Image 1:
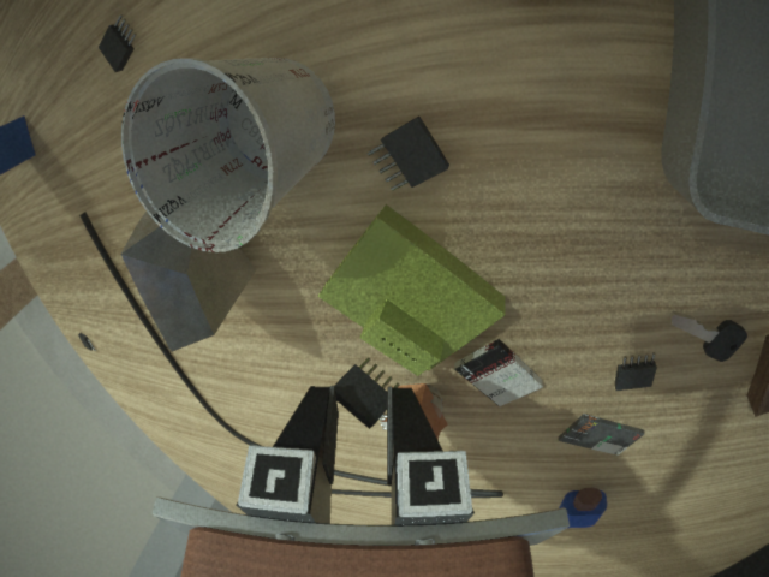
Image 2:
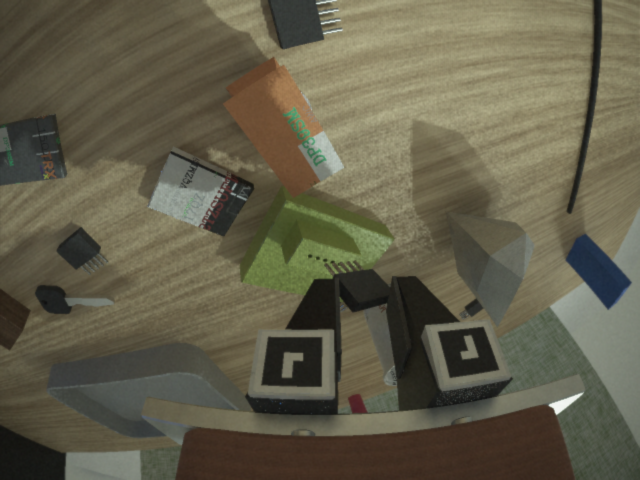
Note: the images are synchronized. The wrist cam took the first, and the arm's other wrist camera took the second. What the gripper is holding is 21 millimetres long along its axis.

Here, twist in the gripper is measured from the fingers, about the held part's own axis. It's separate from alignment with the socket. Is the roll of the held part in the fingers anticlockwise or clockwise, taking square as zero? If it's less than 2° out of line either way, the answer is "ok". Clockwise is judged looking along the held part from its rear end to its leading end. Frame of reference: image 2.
Clockwise

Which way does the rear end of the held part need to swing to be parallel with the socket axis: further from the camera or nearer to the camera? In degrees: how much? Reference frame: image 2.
Nearer, 8°

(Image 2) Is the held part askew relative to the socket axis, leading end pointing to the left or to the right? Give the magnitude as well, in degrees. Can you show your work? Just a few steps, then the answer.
Leading end at [340, 262]
20 mm back along its center line: [374, 301]
If it were straight, that would be at [359, 305]
The difference has a component of 16.2 px to the right
At about 3.1 px/mm, that's 16.2 / 3.1 = 5.2 mm
Its rear end leans asin(5.2 / 20) = 15° that way, so its leading end points to the left
So: Left, 15°

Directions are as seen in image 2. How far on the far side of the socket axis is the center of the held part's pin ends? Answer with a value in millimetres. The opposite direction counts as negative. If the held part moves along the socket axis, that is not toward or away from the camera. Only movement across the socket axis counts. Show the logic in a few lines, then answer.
Image 2: leading end at [340, 262], socket at [325, 260]
Image 1: leading end at [383, 371], socket at [399, 350]
Let g be the gap along the axis, d the offset away from image 2's camera, and s the offset to the right in image 2
s ≈ 5.0 mm
In image 2 it looks 2.8 mm out along the axis: 0.73 g + 0.69 d - 0.02 s = 2.8
In image 1 it looks 9.2 mm out along the axis: 0.74 g - 0.61 d + 0.28 s = 9.2
Solving: g = 7.5 mm, d = -3.7 mm
So: -3.7

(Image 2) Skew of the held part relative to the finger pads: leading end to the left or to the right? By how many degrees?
Left, 32°

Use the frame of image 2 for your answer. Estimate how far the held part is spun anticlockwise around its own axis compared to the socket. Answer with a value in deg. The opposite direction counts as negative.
8

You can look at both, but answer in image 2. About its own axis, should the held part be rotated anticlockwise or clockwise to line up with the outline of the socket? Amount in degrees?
Clockwise, 8°
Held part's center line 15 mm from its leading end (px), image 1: [360, 398]
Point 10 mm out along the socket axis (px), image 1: [392, 370]
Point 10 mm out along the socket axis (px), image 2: [332, 279]
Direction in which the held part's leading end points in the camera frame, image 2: [-0.52, -0.59, 0.62]
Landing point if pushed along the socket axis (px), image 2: [334, 249]
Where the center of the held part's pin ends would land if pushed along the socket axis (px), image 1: [388, 356]

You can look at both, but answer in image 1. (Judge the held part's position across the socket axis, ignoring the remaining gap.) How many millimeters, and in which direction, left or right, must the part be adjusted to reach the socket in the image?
2.9 mm, right

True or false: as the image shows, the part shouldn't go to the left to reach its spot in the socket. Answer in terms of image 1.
True
